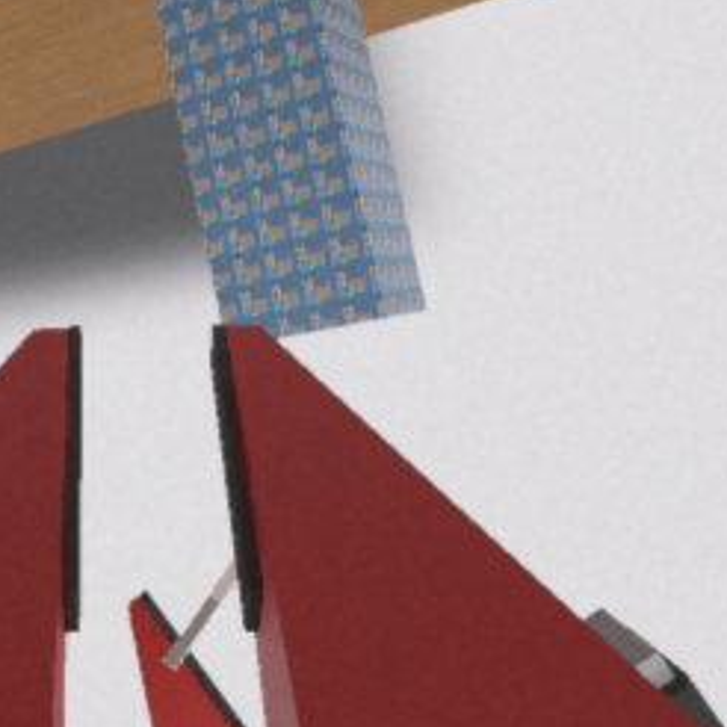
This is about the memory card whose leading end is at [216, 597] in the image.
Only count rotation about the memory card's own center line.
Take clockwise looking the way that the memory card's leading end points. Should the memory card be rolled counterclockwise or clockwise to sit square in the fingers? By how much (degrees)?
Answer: 20 deg counterclockwise
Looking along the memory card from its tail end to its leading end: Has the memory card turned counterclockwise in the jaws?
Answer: no
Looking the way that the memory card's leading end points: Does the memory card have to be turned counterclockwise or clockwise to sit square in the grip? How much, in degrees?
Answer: 20 deg counterclockwise
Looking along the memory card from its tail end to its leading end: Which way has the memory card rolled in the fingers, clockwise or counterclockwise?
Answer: clockwise
